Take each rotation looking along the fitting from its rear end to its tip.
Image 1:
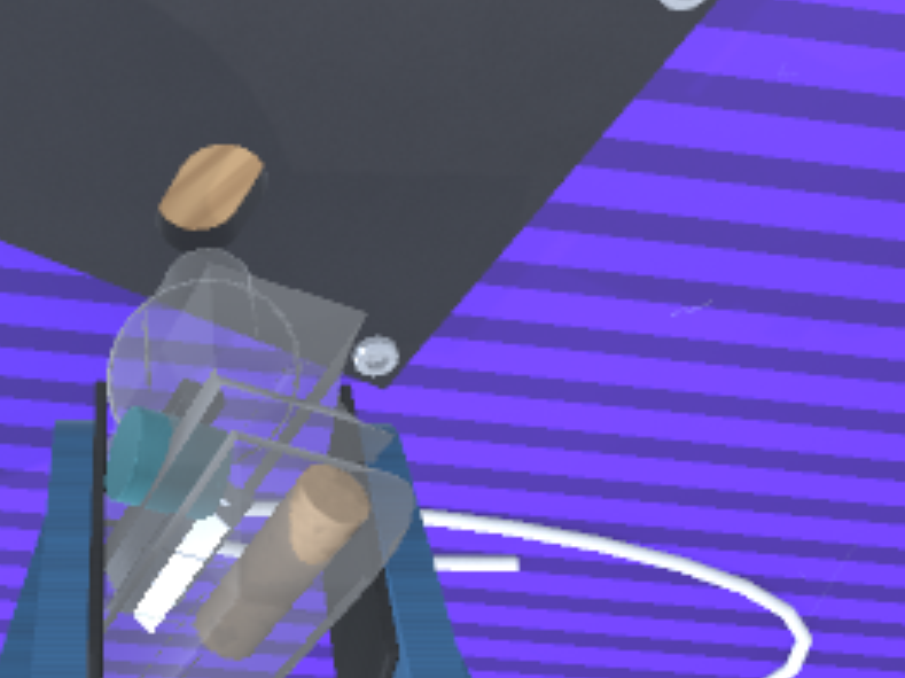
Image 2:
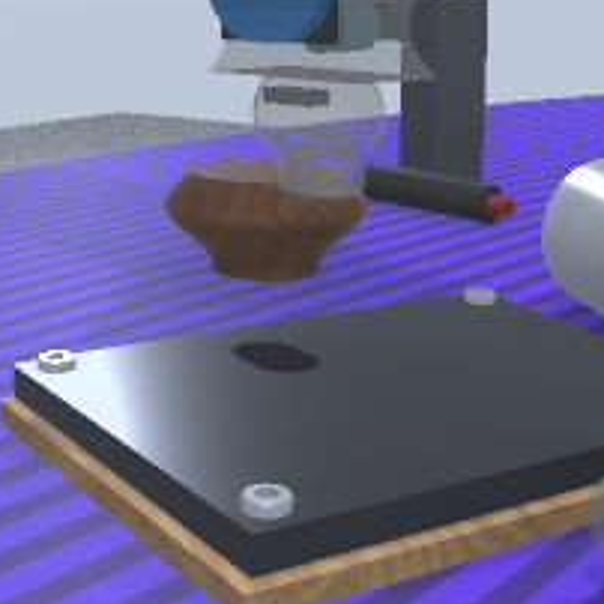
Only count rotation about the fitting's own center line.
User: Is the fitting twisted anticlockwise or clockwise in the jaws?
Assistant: clockwise
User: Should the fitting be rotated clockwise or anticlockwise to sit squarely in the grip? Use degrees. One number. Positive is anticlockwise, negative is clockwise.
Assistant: +21
